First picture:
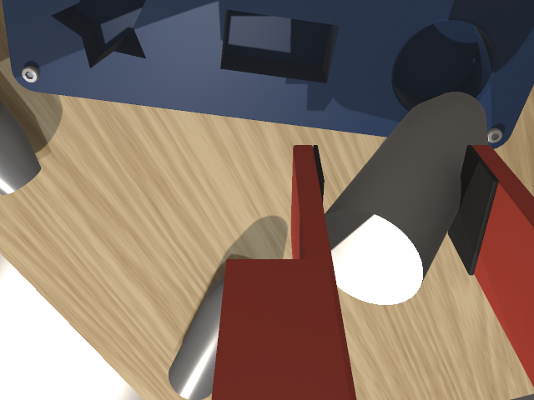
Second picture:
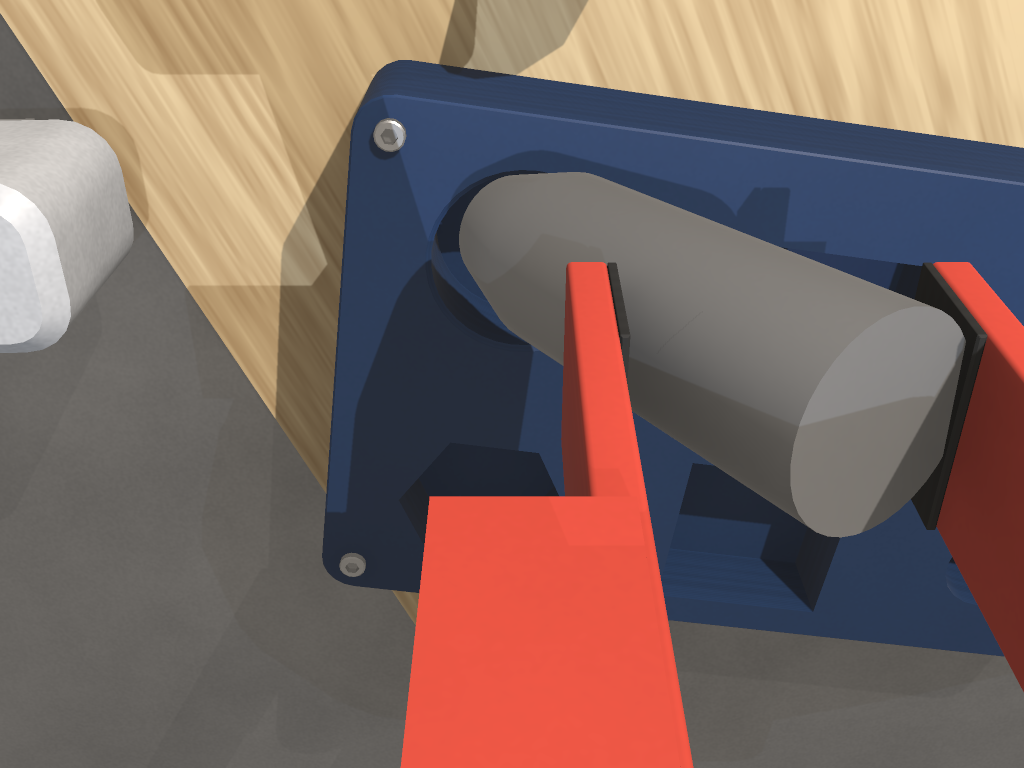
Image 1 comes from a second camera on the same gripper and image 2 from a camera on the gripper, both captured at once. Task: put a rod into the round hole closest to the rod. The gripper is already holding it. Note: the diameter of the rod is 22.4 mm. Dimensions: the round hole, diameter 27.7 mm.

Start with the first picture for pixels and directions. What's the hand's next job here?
Tilt the rod's tail end 31° right and 3° up in the image, pivoting on its tip. Move the rod 2.1 mm left and 9.5 mm up in the image. Then guide it straight in.
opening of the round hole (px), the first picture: x=444, y=71
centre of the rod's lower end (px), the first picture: x=456, y=118
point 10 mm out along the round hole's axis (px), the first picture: x=454, y=84
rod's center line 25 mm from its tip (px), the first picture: x=428, y=161
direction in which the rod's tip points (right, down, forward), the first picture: [0.52, -0.52, 0.68]
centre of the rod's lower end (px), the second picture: x=509, y=231
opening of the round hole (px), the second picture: x=523, y=265
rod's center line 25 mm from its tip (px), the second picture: x=619, y=288
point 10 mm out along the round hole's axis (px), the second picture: x=524, y=293
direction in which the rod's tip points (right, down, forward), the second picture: [-0.52, -0.37, 0.77]
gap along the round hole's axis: 10.6 mm
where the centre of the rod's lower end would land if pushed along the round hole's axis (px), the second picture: x=509, y=204
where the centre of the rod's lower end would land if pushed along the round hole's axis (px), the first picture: x=445, y=102
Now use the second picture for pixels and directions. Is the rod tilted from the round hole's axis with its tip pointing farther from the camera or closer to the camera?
farther
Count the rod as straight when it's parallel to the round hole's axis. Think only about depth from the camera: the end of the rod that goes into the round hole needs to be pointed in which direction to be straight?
Toward the camera
